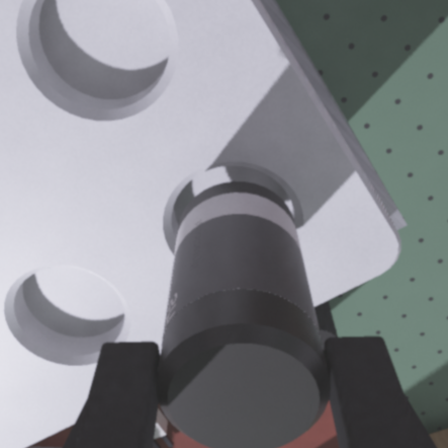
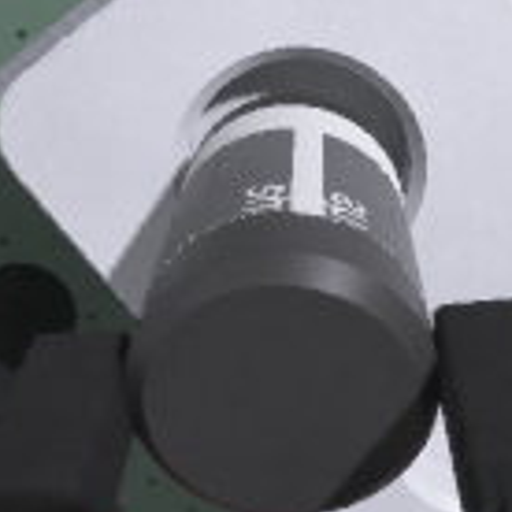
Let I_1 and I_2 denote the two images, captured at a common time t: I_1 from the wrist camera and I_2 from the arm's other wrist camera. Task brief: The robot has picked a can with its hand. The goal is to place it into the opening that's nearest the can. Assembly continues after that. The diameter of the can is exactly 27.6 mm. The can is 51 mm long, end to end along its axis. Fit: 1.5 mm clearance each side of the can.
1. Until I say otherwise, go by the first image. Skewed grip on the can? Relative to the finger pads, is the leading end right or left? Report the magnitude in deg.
0 deg
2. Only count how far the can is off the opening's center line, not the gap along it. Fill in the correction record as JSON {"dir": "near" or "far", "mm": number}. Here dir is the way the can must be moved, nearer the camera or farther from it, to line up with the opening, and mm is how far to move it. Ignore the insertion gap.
{"dir": "far", "mm": 1}
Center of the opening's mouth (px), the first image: [232, 225]
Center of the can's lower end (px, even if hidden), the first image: [236, 229]
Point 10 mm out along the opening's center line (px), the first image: [233, 248]
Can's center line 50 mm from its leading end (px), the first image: [242, 394]
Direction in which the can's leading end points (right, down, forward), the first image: [0.04, -0.44, 0.90]
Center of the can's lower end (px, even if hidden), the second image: [292, 190]
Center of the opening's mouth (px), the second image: [299, 172]
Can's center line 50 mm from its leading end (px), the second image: [281, 399]
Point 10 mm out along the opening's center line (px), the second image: [298, 199]
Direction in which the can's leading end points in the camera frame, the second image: [0.00, -0.37, 0.93]
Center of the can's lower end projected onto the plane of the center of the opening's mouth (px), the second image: [293, 180]
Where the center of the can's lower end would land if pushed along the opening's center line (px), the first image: [236, 221]
